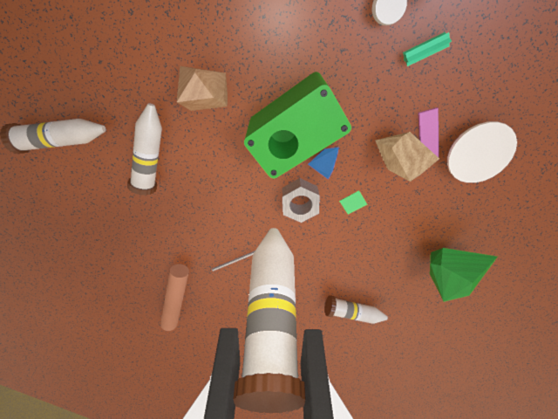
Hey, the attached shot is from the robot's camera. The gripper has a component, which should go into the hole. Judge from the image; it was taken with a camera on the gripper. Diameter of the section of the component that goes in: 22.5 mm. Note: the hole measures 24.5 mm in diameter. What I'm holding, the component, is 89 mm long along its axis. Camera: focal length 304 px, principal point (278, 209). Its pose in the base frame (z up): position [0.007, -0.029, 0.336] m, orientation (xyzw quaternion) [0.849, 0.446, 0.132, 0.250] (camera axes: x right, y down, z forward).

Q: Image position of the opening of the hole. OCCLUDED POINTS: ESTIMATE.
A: (283, 144)
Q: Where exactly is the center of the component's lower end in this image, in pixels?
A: (273, 231)
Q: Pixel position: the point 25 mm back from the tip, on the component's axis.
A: (272, 265)
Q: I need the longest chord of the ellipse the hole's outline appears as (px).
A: 30
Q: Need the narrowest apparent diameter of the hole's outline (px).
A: 29
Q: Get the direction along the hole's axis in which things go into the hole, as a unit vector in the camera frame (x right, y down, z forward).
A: [0.00, -0.54, 0.84]
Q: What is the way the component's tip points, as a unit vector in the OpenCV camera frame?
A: [0.01, -0.68, 0.73]
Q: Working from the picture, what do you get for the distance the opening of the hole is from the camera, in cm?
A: 25.0 cm
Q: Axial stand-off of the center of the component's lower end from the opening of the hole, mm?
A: 89 mm
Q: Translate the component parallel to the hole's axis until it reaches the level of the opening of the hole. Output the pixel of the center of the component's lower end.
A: (275, 167)
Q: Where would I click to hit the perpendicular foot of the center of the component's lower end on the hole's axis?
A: (285, 203)
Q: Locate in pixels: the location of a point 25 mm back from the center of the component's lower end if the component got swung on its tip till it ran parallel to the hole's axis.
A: (273, 260)
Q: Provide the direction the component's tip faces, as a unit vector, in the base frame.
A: [-0.14, 0.11, -0.98]
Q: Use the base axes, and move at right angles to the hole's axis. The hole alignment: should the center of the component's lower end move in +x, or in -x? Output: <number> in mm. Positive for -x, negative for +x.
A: 12
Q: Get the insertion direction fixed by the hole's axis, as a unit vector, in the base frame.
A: [0.00, 0.00, -1.00]
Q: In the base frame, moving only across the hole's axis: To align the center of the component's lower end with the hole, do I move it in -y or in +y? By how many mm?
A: 17 mm +y
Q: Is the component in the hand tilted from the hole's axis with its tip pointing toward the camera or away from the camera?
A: Toward
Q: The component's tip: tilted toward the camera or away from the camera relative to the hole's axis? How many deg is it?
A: 10.3 deg toward
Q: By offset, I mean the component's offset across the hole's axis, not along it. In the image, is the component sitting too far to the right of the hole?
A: No
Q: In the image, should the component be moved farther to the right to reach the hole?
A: Yes
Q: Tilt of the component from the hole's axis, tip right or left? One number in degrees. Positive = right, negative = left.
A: 0.5
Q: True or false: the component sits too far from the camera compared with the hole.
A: True
